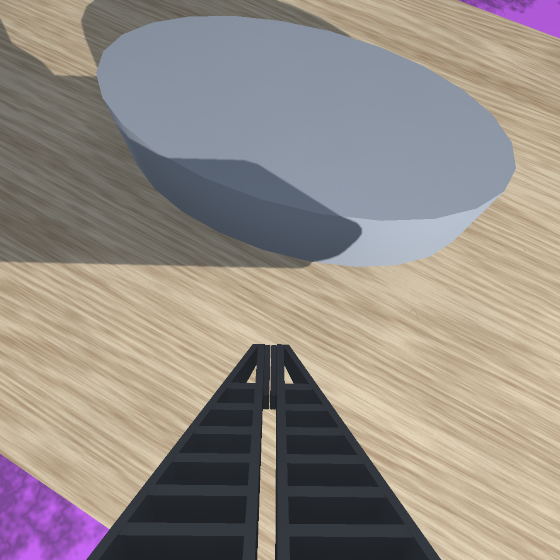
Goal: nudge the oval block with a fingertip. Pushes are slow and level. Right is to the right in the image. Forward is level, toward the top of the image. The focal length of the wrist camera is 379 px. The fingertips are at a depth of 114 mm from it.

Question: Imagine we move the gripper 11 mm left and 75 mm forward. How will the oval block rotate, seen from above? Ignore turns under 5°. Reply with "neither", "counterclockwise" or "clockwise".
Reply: clockwise

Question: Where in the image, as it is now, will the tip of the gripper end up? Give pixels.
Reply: [243, 146]

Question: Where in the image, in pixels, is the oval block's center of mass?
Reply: [295, 143]

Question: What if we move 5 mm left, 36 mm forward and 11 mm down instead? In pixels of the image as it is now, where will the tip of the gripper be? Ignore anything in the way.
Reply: [257, 257]

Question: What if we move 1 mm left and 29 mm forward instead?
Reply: [269, 263]

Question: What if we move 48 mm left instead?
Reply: [110, 351]

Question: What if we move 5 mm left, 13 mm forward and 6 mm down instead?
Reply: [256, 313]

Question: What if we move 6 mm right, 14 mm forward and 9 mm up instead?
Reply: [291, 296]

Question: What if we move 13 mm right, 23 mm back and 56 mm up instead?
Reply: [365, 448]
